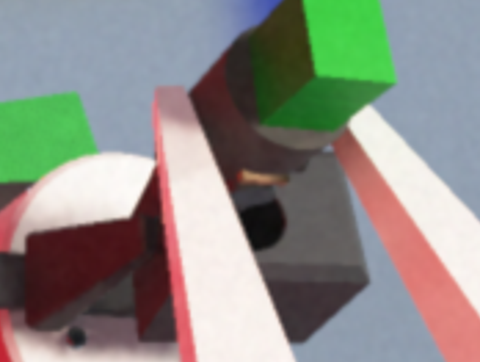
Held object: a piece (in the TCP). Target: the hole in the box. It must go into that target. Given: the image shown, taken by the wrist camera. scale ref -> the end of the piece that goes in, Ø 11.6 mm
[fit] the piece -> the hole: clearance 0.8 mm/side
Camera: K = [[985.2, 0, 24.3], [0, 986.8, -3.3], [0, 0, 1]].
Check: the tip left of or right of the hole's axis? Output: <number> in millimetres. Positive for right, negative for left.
-15.3
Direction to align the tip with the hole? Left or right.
Right
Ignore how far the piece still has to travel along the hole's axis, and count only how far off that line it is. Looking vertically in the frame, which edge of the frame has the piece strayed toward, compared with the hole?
The top edge
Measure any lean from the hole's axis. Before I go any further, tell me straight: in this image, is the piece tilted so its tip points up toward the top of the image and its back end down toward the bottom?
Yes
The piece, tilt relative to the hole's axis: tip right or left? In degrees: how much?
Left, 6 degrees
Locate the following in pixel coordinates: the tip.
[179, 185]
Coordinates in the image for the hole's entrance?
[249, 215]
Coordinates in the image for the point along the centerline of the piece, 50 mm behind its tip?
[310, 64]
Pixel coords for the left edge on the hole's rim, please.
[215, 213]
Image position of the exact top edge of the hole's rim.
[245, 182]
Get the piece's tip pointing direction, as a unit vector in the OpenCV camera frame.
[-0.22, 0.49, 0.84]
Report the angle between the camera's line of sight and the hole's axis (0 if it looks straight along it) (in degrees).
31 degrees
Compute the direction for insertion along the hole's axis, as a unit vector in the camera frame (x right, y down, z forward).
[-0.12, 0.59, 0.80]
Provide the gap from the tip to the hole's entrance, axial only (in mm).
8.2 mm
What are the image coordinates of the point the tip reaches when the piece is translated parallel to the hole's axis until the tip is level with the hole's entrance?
[168, 205]
